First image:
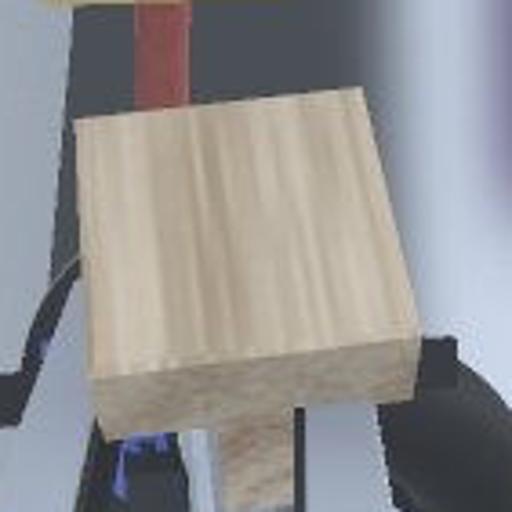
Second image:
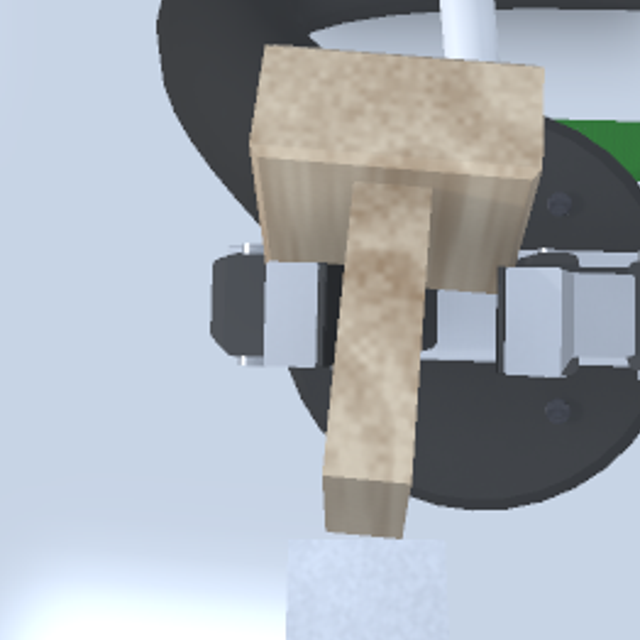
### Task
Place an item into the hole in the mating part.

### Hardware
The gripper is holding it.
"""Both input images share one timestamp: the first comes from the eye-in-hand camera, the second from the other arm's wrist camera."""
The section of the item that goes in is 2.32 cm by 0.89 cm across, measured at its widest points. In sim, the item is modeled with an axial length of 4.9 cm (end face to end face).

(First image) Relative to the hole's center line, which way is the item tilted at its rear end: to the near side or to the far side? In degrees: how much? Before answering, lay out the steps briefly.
If it were straight, the item would be seen about 26° from end-on
It's seen about 26° from end-on
Its rear end leans 26 - 26 = 0°
=> 0°

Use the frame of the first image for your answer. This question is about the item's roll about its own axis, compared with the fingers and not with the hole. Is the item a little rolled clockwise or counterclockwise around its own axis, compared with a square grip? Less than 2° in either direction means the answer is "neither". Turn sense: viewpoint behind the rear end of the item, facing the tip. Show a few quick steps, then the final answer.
Across its tip, its midline runs from (215, 429) to (282, 420)
Square in the fingers, that would run from (215, 425) to (282, 425)
So it's rolled about 8° counterclockwise
=> counterclockwise

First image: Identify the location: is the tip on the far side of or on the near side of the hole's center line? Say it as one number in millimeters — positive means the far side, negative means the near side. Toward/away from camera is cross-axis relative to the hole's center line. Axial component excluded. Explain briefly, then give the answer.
The first image: tip at (249, 425), hole at (245, 442)
The second image: tip at (365, 509), hole at (364, 573)
Let g be the gap along the axis, d the offset away from the first image's camera, and s the offset to the right in the first image
s ≈ 0.1 mm
In the first image it looks 2.2 mm out along the axis: 0.43 g + 0.9 d = 2.2
In the second image it looks 6.5 mm out along the axis: 0.98 g + 0.2 d - 0.05 s = 6.5
Solving: g = 6.8 mm, d = -0.8 mm
=> -0.8

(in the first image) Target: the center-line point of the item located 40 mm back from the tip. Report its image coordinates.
(239, 262)

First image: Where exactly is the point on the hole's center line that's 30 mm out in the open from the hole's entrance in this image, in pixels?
(262, 332)

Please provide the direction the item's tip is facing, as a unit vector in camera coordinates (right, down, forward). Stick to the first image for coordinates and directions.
[0.00, 0.66, 0.75]

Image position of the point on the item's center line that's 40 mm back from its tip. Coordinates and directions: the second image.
(393, 186)

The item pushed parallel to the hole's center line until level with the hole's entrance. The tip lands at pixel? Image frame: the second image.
(365, 575)

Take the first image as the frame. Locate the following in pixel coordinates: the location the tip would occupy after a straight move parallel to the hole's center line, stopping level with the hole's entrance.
(245, 447)

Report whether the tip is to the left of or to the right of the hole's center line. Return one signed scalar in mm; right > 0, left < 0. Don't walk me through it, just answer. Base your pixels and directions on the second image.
0.1
